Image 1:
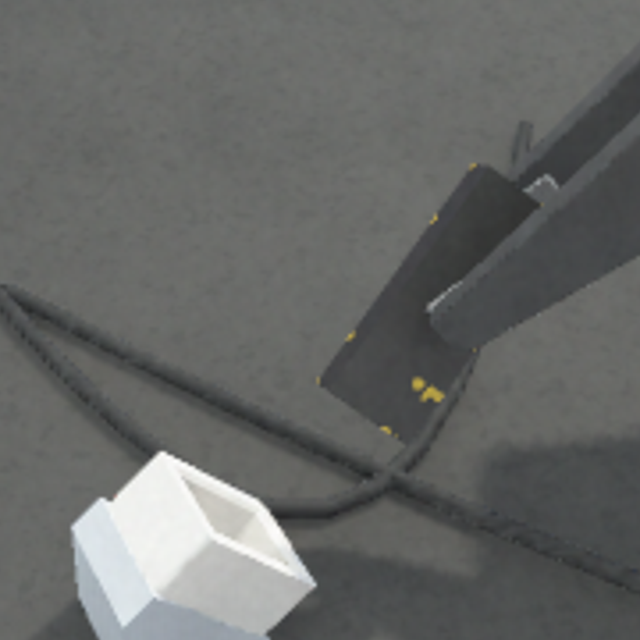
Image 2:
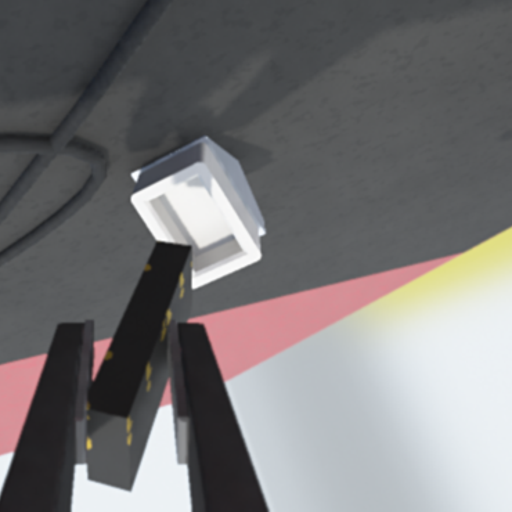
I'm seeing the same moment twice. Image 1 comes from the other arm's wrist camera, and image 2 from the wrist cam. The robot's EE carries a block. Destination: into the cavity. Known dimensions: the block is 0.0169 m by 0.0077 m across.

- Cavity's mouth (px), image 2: (195, 227)
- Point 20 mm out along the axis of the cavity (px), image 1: (320, 438)
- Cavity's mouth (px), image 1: (238, 519)
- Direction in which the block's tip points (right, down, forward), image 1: [-0.57, 0.82, 0.10]
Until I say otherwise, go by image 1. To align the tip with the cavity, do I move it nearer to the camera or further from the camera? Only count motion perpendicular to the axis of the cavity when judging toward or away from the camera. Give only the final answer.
Nearer
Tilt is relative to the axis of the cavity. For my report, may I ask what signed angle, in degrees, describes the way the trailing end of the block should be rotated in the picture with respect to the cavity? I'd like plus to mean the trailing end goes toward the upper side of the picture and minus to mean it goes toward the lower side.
-9°
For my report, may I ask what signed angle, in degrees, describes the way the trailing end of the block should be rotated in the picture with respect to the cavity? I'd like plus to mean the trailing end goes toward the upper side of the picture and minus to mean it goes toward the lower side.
-9°
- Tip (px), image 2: (174, 274)
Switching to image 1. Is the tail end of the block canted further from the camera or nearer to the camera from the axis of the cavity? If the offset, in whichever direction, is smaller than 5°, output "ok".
Further
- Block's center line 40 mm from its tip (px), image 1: (502, 218)
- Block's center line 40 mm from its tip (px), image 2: (116, 425)
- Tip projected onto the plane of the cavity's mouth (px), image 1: (251, 522)
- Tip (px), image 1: (361, 413)
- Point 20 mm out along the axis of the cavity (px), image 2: (192, 270)
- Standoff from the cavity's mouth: 27.3 mm
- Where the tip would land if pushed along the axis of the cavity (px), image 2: (182, 215)
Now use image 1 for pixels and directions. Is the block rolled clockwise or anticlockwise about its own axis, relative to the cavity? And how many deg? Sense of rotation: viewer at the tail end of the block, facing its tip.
Clockwise, 31°
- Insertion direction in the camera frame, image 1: [-0.67, 0.71, 0.24]
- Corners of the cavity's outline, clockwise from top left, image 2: (147, 202), (197, 177), (243, 252), (194, 274)
